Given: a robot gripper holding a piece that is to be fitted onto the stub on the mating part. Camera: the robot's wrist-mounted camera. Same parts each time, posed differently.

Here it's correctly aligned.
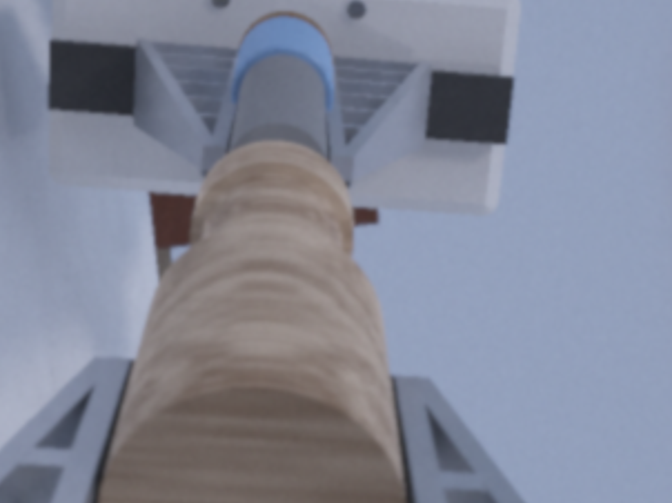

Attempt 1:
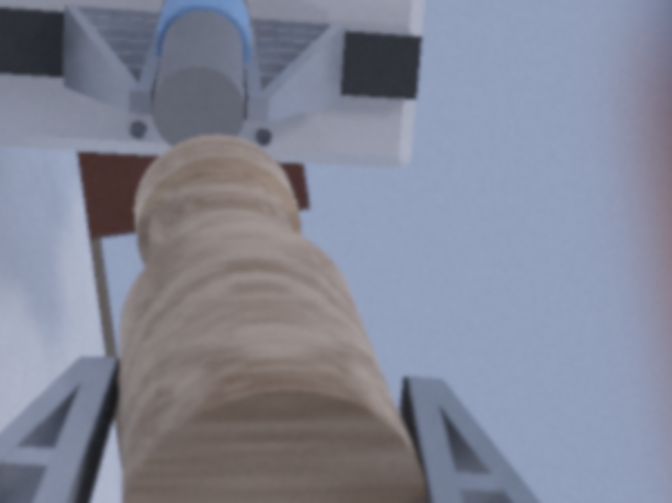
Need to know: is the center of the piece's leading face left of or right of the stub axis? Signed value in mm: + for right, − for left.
3.4
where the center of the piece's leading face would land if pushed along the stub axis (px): (217, 120)
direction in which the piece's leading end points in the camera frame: [-0.18, -0.42, 0.89]

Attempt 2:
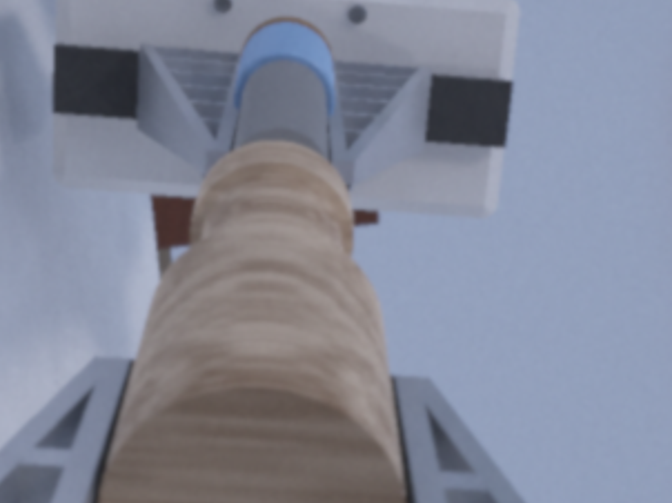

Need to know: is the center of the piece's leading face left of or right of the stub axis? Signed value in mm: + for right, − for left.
-0.5
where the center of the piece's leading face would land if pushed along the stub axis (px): (277, 165)
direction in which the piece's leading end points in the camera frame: [-0.03, -0.41, 0.91]

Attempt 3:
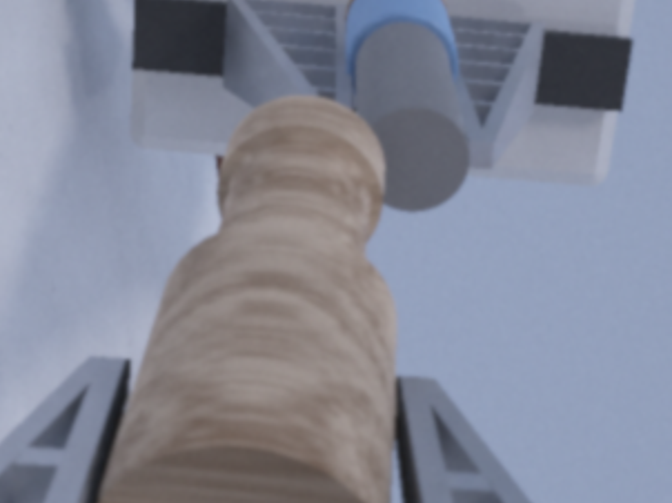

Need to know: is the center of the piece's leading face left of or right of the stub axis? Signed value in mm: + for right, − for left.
-16.1
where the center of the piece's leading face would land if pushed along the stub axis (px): (305, 163)
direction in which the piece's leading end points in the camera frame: [0.05, -0.55, 0.83]

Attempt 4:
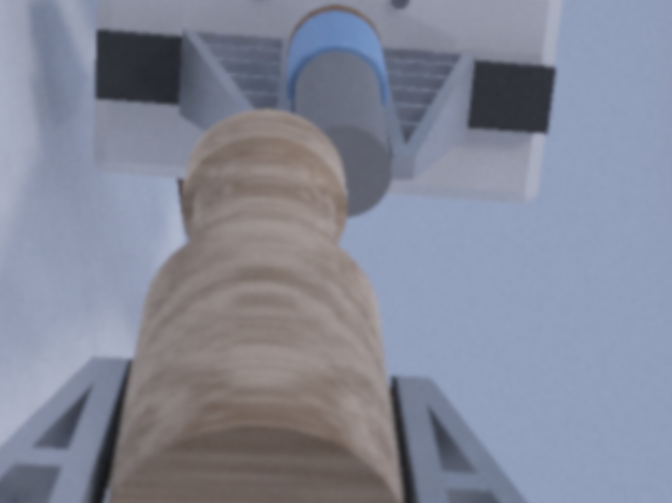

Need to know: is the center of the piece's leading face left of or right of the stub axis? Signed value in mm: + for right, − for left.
-12.1
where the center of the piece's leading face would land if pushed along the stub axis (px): (269, 132)
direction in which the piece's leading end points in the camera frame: [-0.05, -0.51, 0.86]

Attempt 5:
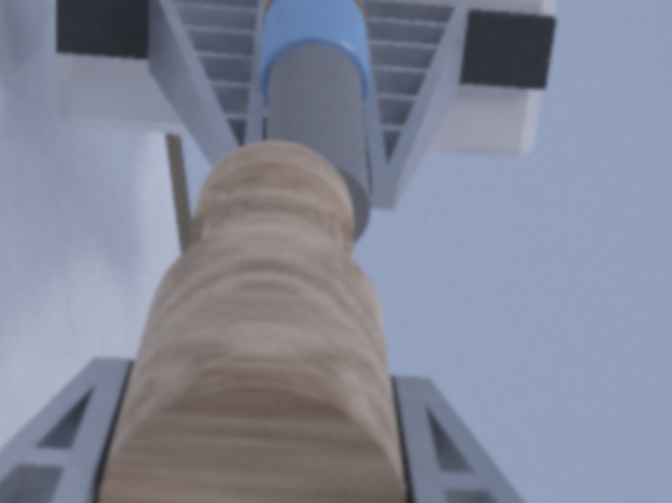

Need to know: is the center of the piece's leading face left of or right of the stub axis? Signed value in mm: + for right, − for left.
-6.3
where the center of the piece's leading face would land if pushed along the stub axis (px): (274, 207)
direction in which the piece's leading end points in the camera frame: [-0.03, -0.41, 0.91]

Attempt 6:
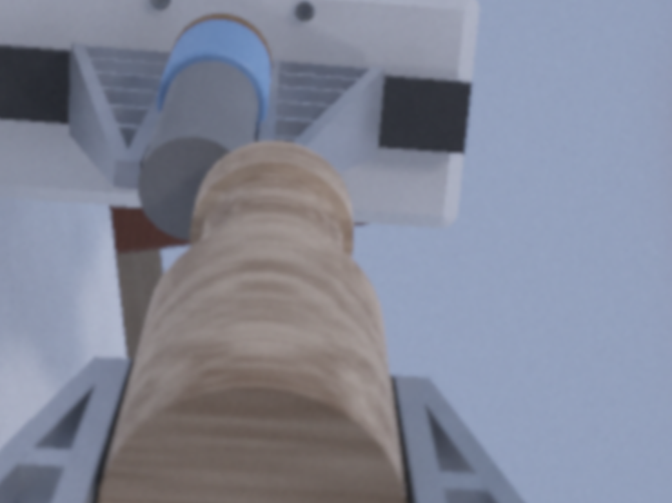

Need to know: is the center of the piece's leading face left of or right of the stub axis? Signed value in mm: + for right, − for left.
12.6
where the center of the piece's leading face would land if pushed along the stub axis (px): (274, 208)
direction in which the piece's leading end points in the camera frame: [-0.03, -0.41, 0.91]

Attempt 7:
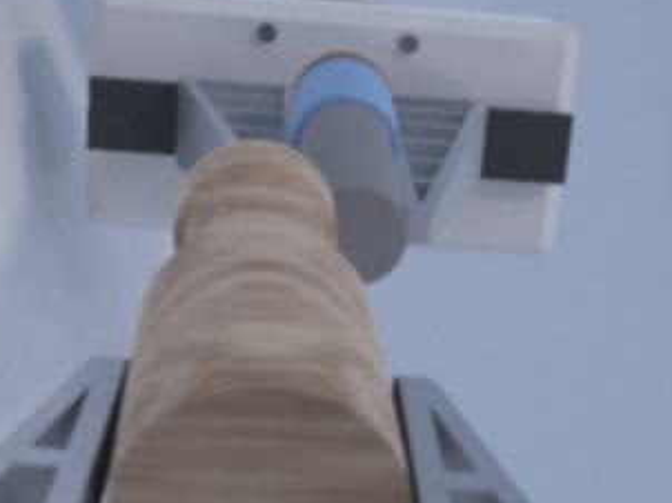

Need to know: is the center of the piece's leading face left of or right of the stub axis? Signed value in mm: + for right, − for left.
-14.9
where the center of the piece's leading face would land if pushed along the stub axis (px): (255, 209)
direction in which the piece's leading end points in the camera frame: [-0.08, -0.41, 0.91]
